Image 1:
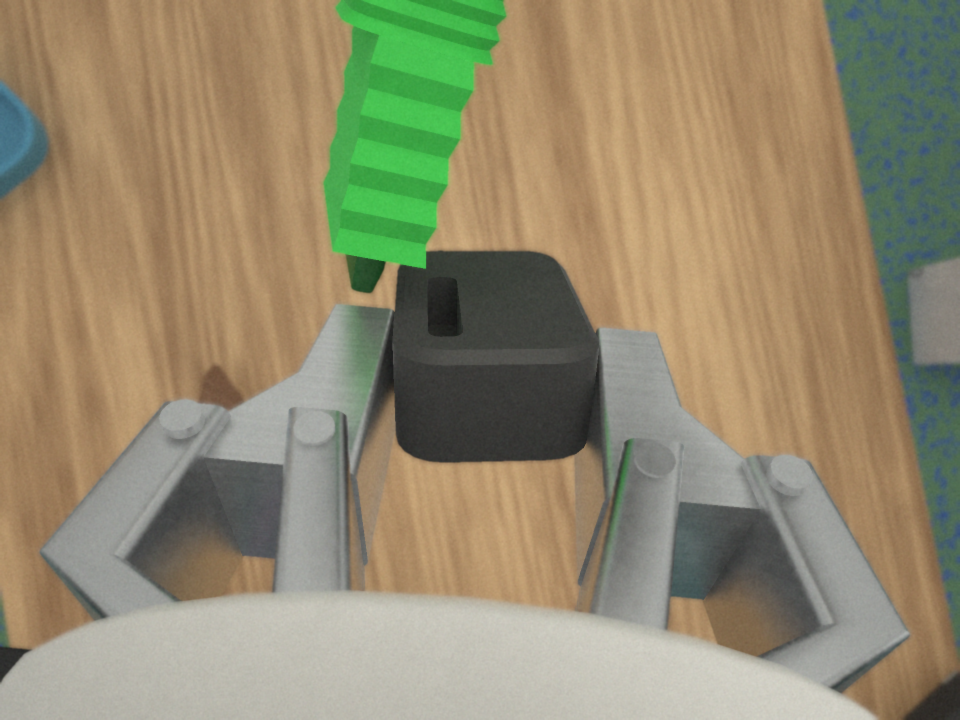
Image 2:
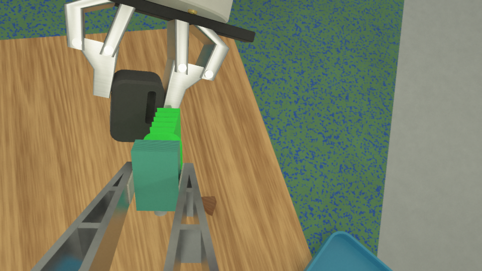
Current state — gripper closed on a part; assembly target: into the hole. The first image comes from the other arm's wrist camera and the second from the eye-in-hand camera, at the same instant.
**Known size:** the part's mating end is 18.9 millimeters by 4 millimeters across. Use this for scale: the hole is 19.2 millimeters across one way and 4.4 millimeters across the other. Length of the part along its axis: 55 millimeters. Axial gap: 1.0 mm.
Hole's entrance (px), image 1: (443, 304)
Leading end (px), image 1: (358, 271)
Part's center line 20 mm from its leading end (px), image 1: (388, 136)
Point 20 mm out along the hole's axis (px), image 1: (444, 156)
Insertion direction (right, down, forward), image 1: [-0.03, 0.87, 0.49]
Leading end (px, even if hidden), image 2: (171, 125)
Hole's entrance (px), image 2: (150, 107)
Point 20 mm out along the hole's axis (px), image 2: (154, 125)
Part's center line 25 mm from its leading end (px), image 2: (165, 148)
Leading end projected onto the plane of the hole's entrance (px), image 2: (171, 124)
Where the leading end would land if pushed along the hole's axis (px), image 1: (358, 277)
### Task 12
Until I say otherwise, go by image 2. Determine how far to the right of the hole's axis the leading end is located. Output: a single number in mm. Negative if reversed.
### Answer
8.5
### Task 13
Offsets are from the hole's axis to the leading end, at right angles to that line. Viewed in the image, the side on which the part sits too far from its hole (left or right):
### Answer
Right
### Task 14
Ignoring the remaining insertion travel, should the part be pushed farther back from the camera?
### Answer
No.
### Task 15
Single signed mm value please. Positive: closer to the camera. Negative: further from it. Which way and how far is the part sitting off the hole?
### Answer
-13.0
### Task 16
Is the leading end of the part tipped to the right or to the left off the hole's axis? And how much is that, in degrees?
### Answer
14° right
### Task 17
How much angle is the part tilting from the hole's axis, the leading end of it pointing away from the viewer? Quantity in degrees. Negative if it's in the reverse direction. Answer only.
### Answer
4
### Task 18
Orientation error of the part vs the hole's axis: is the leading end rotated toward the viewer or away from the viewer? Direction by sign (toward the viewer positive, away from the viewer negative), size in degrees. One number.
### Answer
-4
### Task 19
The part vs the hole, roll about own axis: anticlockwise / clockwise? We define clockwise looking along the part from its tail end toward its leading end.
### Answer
Anticlockwise
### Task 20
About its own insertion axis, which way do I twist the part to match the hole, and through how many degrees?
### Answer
Clockwise, through 9 degrees.
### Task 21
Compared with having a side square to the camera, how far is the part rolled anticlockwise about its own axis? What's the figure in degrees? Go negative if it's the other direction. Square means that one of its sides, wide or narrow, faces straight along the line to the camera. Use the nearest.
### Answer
15
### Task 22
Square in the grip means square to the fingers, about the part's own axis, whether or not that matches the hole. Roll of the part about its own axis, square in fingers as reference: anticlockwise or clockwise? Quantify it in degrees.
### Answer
0°
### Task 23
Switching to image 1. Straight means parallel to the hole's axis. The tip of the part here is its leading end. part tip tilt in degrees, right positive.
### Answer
-15
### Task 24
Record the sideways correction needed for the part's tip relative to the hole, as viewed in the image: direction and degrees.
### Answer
Right, 15°
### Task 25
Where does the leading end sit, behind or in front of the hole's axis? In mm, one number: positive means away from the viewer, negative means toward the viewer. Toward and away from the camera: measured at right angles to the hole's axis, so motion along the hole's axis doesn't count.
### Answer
10.0
